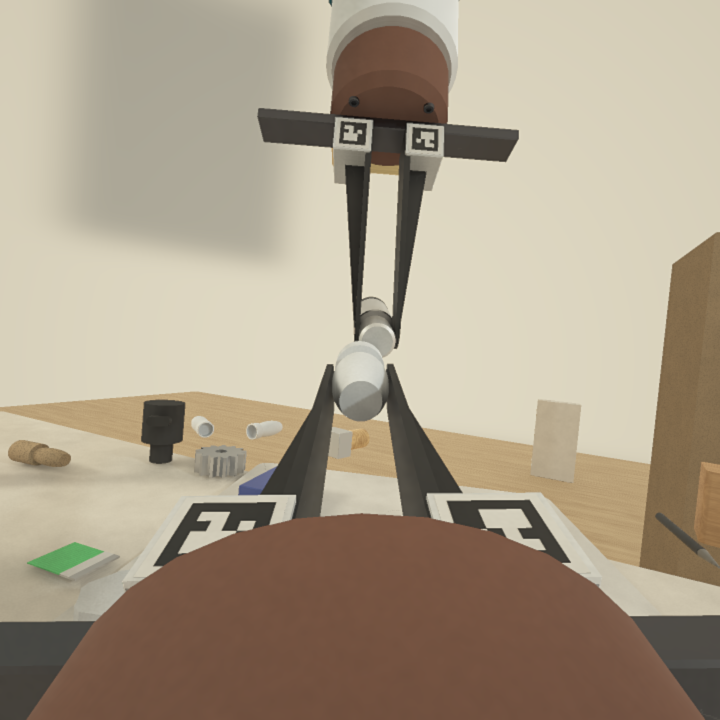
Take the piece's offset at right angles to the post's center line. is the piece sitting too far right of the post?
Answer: no
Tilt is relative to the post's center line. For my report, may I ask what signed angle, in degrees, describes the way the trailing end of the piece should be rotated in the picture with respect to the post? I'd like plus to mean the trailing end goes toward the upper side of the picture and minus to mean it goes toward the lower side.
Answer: -2°
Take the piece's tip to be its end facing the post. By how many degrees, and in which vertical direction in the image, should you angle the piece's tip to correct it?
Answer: 2° up
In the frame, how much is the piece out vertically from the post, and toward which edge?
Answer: 9 mm, toward the bottom edge
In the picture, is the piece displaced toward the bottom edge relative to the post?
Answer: Yes
